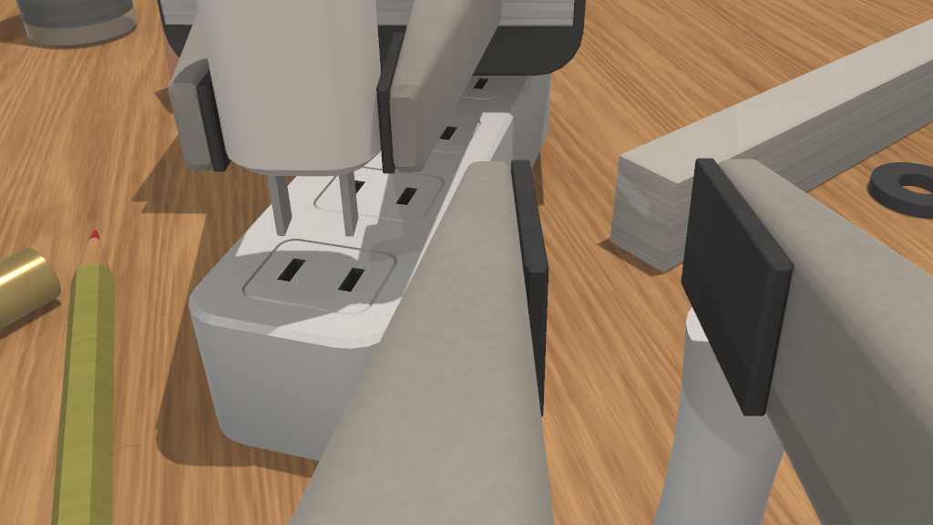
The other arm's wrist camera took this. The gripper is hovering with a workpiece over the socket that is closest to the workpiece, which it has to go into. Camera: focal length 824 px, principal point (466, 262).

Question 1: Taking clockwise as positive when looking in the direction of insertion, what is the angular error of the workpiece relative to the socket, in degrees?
-13.5°
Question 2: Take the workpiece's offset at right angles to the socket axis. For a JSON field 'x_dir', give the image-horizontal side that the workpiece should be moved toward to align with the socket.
left
